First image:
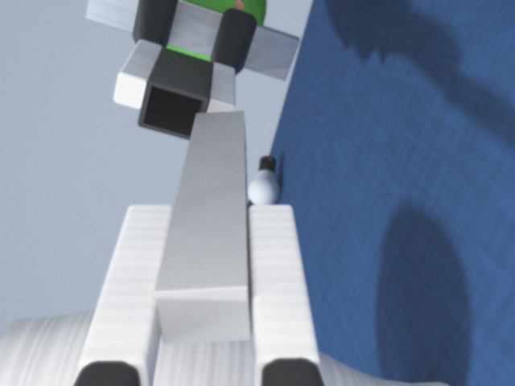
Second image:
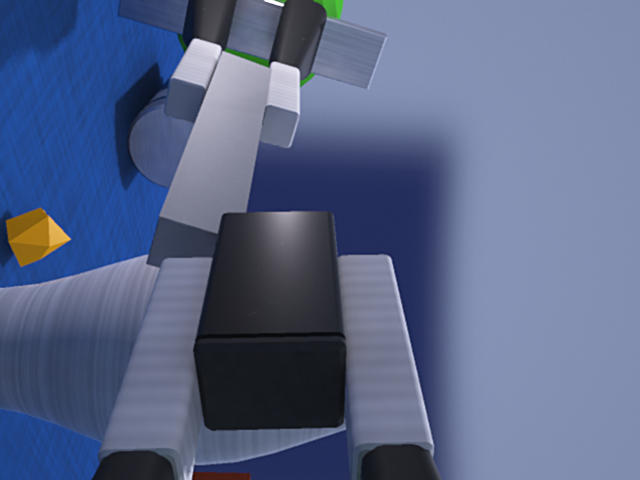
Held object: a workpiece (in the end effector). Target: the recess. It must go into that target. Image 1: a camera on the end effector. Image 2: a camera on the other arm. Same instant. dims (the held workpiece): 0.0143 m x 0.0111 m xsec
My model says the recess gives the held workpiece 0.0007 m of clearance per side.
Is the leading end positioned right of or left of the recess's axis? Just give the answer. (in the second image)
left
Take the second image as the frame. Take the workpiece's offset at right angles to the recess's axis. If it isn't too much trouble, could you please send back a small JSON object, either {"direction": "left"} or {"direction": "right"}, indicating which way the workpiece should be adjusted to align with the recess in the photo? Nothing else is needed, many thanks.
{"direction": "right"}
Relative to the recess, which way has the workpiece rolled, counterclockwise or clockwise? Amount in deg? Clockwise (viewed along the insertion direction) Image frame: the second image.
21° counterclockwise
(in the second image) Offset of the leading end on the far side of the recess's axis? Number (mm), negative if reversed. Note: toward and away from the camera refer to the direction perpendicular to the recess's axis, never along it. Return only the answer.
3.8
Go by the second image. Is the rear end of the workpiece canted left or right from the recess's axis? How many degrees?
1° right
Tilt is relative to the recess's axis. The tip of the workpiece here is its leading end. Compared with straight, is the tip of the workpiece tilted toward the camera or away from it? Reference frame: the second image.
The tip is tilted 4° away from the camera.
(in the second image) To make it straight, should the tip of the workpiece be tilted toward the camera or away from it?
The tip should be tilted 4° toward the camera.
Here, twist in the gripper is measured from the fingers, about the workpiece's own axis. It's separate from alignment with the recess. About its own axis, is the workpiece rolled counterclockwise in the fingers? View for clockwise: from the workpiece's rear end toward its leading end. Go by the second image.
yes
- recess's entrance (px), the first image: (173, 112)
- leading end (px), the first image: (221, 129)
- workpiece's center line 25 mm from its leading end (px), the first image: (218, 164)
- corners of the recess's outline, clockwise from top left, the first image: (151, 85), (204, 101), (193, 137), (143, 123)
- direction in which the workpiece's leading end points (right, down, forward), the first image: [-0.03, -0.48, 0.88]
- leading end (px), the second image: (192, 253)
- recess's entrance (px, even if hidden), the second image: (279, 249)
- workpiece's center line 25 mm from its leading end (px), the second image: (213, 180)
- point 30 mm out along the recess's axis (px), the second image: (282, 173)
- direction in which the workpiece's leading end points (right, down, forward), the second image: [0.00, 0.59, -0.81]
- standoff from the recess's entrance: 0.5 mm
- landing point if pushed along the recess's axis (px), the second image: (192, 254)
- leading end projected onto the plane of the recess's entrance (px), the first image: (221, 128)
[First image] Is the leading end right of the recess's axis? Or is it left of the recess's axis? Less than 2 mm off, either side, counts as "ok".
right
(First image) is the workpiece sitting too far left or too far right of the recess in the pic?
too far right
